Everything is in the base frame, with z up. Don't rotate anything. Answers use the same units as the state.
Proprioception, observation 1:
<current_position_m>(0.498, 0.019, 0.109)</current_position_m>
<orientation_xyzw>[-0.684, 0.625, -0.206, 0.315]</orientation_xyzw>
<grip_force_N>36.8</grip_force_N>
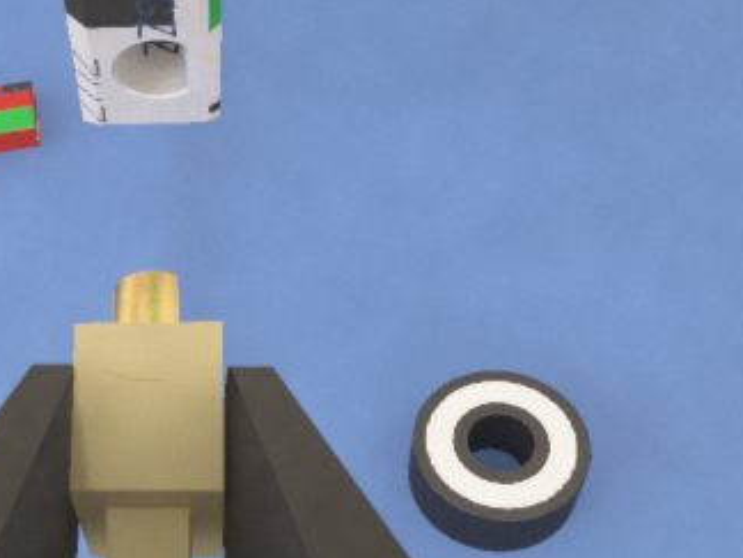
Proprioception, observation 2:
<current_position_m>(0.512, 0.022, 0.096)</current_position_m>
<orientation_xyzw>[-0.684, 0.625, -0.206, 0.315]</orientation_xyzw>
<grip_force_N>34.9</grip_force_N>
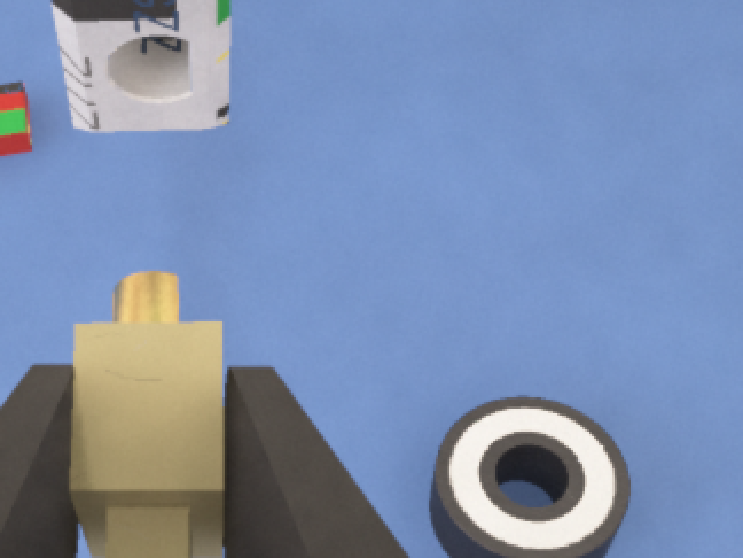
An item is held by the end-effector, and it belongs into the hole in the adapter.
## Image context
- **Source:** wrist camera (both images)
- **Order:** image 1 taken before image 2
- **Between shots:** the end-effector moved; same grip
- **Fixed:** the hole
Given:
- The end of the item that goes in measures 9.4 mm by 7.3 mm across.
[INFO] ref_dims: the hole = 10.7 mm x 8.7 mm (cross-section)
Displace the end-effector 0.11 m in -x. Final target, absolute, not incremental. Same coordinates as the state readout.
(0.402, 0.022, 0.096)

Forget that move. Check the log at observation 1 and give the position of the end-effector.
(0.498, 0.019, 0.109)
